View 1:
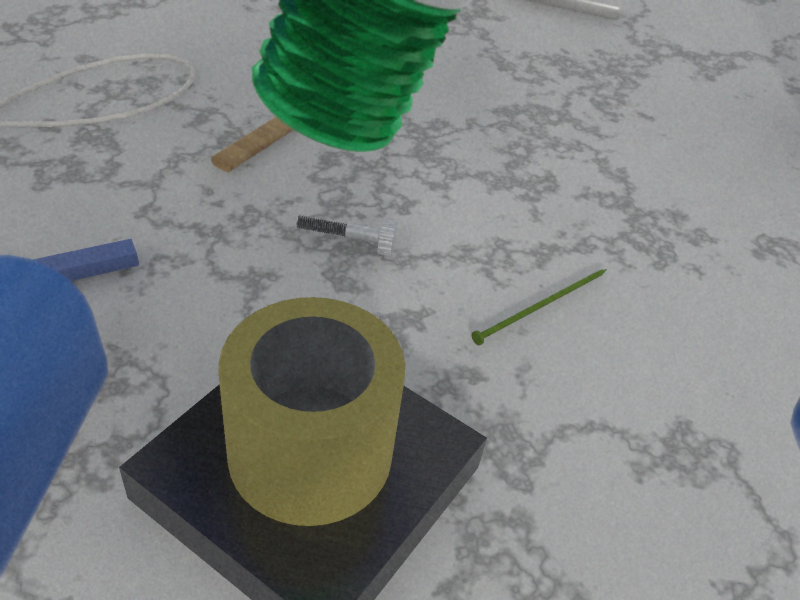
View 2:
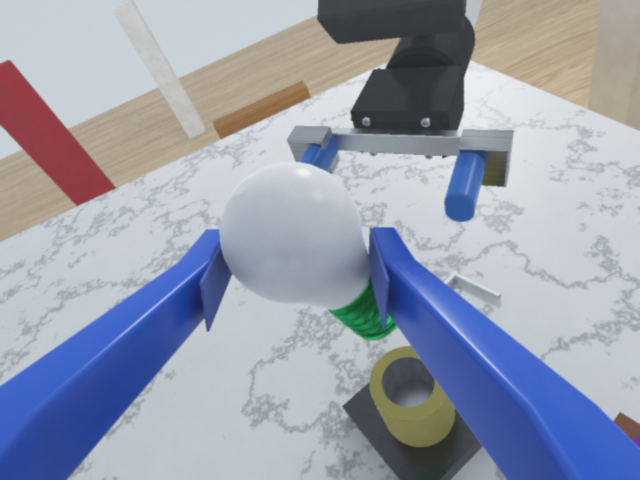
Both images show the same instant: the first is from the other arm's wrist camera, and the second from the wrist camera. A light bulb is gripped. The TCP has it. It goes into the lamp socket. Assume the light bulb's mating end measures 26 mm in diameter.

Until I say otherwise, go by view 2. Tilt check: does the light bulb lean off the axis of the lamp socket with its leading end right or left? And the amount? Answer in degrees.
20 degrees right
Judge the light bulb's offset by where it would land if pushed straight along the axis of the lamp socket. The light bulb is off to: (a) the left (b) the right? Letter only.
a
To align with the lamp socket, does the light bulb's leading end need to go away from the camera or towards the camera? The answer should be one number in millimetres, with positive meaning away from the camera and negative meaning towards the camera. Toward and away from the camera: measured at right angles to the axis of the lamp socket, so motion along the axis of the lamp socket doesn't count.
1.0
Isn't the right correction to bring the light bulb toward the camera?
No
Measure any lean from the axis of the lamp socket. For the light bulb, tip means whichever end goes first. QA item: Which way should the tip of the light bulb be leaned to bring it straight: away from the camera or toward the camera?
The tip should be leaned 6° away from the camera.
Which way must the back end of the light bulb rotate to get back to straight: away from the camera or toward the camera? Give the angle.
Toward the camera, 6°
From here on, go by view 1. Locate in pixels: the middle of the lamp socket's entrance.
x=313, y=361
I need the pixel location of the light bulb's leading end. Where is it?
x=323, y=107
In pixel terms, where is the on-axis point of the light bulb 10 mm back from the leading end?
x=347, y=54
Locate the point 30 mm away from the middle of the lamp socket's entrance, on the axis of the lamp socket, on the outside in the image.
x=316, y=261
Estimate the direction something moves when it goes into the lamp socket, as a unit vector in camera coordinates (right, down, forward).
[-0.10, 0.70, 0.70]
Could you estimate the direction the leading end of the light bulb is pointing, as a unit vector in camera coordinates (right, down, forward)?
[-0.43, 0.69, 0.58]
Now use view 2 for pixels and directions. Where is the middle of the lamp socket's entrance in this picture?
x=407, y=380
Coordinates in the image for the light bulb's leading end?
x=380, y=313
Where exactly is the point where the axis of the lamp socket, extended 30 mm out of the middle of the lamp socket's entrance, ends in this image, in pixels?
x=396, y=351
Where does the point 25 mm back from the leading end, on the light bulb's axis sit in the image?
x=344, y=281
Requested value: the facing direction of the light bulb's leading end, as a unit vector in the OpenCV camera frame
[0.62, 0.60, 0.51]
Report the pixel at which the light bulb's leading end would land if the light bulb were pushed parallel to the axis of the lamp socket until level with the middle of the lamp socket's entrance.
x=406, y=383
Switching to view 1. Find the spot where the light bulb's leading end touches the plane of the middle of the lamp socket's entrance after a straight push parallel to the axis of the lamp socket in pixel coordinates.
x=315, y=356
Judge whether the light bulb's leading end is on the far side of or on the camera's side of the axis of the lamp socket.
Far side
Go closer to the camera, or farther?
Closer.
